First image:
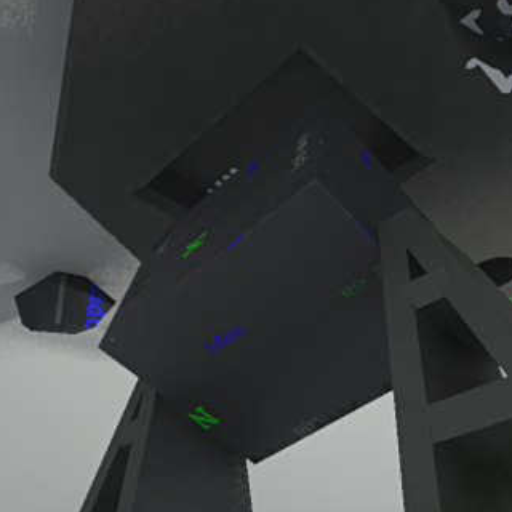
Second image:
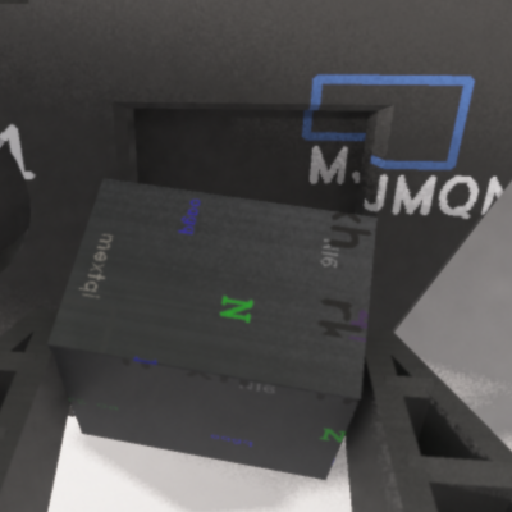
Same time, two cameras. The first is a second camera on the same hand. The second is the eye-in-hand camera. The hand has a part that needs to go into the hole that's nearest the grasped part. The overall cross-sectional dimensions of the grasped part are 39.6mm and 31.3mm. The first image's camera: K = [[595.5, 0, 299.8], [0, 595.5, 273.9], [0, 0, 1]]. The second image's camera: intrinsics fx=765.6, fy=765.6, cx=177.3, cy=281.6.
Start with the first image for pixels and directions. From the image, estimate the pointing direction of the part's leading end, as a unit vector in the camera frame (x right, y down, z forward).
[0.06, -0.56, 0.82]
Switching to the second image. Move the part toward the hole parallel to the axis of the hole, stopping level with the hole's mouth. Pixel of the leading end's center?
(234, 202)
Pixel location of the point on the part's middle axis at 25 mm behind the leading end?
(204, 399)
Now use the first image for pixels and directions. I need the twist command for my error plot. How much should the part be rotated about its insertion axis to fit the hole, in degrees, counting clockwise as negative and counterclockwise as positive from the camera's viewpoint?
2.2°
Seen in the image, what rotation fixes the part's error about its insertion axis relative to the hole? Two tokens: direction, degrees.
anticlockwise 2.2
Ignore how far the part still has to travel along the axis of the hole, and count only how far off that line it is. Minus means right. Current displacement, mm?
-1 mm
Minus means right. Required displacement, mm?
1 mm
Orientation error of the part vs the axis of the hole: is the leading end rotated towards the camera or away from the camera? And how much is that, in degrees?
away, 20.7 degrees
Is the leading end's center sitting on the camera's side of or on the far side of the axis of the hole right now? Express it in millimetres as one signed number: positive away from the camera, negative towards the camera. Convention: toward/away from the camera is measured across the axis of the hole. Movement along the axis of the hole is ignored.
-2
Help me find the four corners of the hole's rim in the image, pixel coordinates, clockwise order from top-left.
(144, 193), (300, 54), (421, 161), (269, 260)
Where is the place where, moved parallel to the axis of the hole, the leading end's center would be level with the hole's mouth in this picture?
(289, 170)
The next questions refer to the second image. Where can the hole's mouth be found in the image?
(247, 201)
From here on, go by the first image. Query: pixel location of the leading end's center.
(295, 239)
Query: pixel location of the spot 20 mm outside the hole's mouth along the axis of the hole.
(288, 261)
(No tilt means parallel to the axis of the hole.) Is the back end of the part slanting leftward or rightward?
It slants leftward.
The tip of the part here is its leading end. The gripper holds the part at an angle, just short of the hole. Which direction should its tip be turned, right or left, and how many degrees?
Left, 6.8 degrees
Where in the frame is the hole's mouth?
(282, 177)
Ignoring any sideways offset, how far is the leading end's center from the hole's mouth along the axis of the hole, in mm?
17 mm
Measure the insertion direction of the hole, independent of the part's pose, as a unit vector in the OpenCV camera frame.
[-0.07, -0.81, 0.58]
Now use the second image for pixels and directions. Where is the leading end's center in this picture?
(233, 257)
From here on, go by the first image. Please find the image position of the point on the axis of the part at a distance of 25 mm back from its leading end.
(282, 333)
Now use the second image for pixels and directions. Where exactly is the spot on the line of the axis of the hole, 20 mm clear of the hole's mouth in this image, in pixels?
(247, 268)
